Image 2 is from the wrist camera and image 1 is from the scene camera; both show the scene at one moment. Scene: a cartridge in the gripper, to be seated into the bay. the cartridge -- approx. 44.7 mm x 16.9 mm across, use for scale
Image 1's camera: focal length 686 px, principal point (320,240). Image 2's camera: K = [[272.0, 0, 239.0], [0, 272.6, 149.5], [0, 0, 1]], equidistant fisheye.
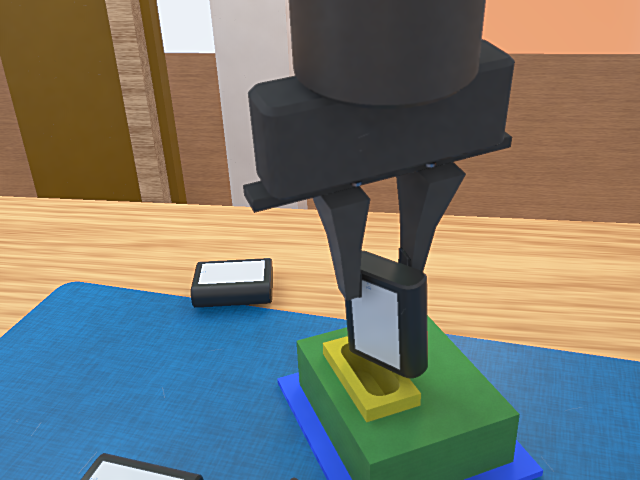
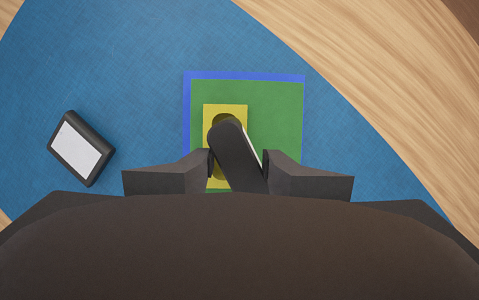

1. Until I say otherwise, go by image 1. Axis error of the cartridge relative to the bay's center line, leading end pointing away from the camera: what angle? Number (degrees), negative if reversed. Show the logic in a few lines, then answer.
Leading end at (387,357)
50 mm back along its center line: (383,276)
If it were straight, that would be at (388,274)
The difference has a component of 1.7 px towards the camera
At about 1.11 px/mm, that's 1.7 / 1.11 = 1.5 mm
Its tail end leans asin(1.5 / 50) = 2° that way, so its leading end points away from the camera
So: 2
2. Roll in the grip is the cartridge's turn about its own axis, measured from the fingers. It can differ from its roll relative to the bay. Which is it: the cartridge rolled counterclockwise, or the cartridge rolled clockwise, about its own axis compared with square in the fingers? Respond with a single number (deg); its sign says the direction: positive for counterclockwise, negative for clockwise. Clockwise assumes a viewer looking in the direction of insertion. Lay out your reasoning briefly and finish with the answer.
Across its leading end, its midline runs from (355,342) to (422,373)
Square in the fingers, that would run from (370,334) to (406,382)
So it's rolled about 28° counterclockwise
So: 28
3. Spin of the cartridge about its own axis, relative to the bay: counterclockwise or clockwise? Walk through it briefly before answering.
Across its leading end, its midline runs from (355,342) to (422,373)
Matched to the bay, that would run from (370,334) to (406,382)
So it's rolled about 28° counterclockwise
So: Counterclockwise
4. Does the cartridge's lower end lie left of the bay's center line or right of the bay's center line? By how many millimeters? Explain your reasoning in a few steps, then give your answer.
Leading end at (387,357), bay at (369,366)
Gap along the axis ≈ 3.3 mm
Pushed straight in, it lands at (387,362)
Its miss has a component of 18.2 px right
Scale that way ≈ 1.95 px/mm
Offset = 18.2 / 1.95 = 9.3 mm
So: Right, 9.3 mm
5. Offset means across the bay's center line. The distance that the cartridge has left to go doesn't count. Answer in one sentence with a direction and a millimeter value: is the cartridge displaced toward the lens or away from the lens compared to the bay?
It is displaced 3.8 mm away from the lens.
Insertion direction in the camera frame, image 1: [0.04, 0.87, 0.48]
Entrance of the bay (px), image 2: (224,147)
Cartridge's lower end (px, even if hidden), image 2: (239,149)
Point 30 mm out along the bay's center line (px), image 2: (224,154)
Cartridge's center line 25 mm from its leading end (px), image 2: (239,155)
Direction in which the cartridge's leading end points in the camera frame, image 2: [0.00, -0.15, 0.99]
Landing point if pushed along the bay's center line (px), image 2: (239,148)
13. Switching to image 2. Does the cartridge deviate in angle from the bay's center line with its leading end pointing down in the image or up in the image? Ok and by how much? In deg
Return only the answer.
0°
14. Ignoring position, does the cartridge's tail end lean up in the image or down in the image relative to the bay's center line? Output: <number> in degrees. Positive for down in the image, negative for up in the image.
0
